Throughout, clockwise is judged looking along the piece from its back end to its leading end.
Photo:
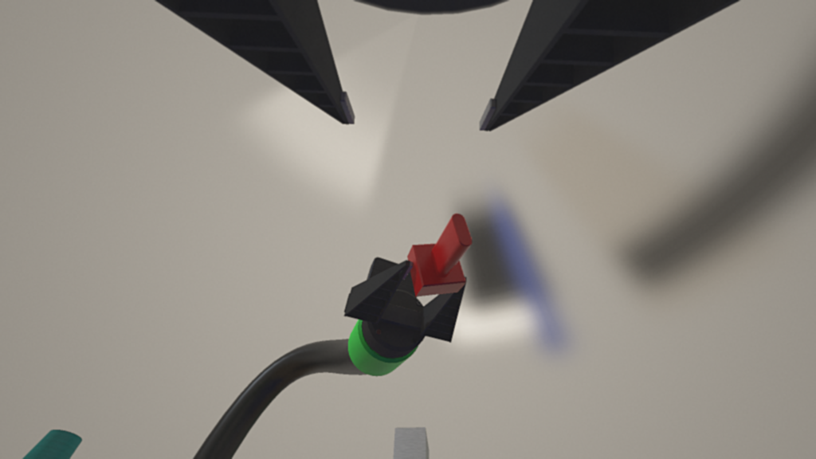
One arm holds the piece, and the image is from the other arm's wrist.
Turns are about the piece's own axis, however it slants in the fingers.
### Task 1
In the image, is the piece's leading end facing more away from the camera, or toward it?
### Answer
toward
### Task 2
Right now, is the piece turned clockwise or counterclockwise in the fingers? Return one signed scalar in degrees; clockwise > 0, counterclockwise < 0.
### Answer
+20
